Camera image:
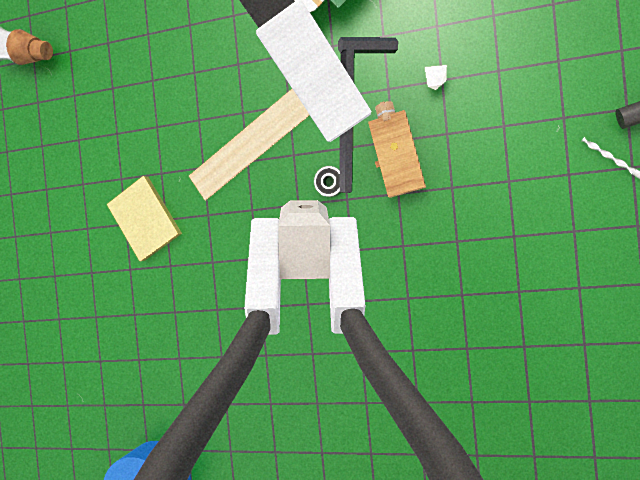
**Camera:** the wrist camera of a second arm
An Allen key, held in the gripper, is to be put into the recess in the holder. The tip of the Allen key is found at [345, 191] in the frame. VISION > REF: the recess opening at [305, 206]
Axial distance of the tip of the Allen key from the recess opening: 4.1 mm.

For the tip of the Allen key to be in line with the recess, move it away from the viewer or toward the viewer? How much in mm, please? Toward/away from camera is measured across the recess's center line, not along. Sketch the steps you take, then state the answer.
Tip at [345, 191], recess at [305, 206]
Gap along the axis ≈ 4.1 mm
Pushed straight in, it lands at [345, 207]
Its miss has a component of 1.3 px toward the viewer
Scale that way ≈ 0.95 px/mm
Offset = 1.3 / 0.95 = 1.4 mm
Answer: away, 1.4 mm

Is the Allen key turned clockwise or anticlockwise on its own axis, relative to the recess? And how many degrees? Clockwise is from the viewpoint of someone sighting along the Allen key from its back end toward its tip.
Hard to tell from this view: somewhere between 5 degrees clockwise and 28 degrees anticlockwise. I'd look again from closer, or from another side.

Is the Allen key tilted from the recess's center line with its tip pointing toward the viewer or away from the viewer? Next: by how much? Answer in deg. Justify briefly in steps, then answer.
If it were straight, the Allen key would be seen about 78° from end-on
It's seen about 76° from end-on
Its back end leans 78 - 76 = 2° toward the viewer, so its tip points away from the viewer
Answer: away, 2 degrees
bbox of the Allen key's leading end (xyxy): [339, 190, 352, 193]
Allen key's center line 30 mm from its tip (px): [347, 63]
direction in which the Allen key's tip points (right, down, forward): [0.00, 0.95, 0.32]
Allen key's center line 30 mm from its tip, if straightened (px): [347, 63]
